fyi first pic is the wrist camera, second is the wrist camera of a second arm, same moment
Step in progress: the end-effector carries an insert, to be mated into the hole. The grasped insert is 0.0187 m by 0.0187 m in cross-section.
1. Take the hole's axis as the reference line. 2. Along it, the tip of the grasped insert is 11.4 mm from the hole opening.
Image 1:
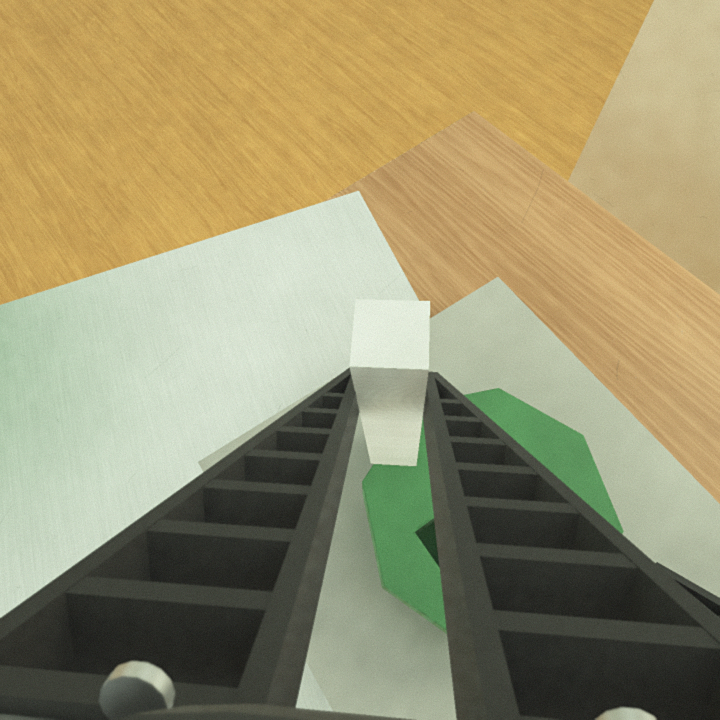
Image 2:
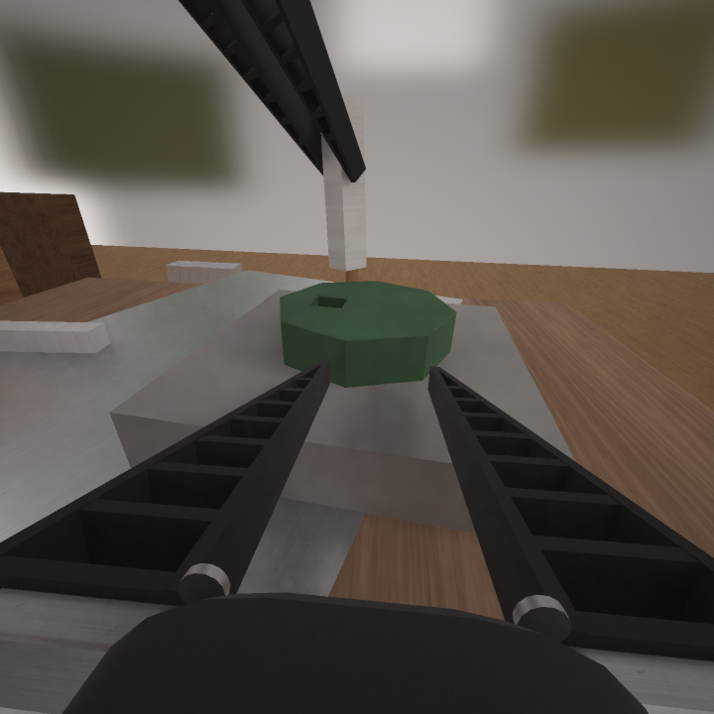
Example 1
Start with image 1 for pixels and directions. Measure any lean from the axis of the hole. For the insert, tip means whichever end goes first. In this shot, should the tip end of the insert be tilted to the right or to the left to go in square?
It should be tilted to the left.

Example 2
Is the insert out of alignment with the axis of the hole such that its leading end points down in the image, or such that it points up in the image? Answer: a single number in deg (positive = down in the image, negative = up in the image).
-1

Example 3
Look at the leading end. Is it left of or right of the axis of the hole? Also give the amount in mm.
Left, 21.7 mm

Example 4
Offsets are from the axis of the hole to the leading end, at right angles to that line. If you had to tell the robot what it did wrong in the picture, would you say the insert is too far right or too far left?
I'd say it's too far left.

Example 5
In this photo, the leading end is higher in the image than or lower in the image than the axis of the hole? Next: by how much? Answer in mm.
Higher, 36.9 mm
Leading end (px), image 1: (394, 442)
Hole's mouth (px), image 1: (449, 538)
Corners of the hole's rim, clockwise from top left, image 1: (414, 531), (452, 503), (483, 545), (445, 575)
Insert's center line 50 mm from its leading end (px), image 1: (393, 401)
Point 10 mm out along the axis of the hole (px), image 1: (452, 535)
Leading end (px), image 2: (347, 267)
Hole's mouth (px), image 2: (328, 301)
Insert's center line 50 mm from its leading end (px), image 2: (344, 188)
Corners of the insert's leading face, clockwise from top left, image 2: (329, 267), (349, 263), (366, 267), (345, 271)
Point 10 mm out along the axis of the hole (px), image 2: (328, 285)
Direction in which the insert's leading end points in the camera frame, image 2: [0.03, 0.90, 0.43]
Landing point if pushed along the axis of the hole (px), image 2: (347, 283)
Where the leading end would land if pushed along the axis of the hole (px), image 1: (393, 450)

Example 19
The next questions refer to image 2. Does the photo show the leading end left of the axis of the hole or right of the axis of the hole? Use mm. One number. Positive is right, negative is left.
12.6

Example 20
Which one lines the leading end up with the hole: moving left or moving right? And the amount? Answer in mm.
Left, 12.6 mm
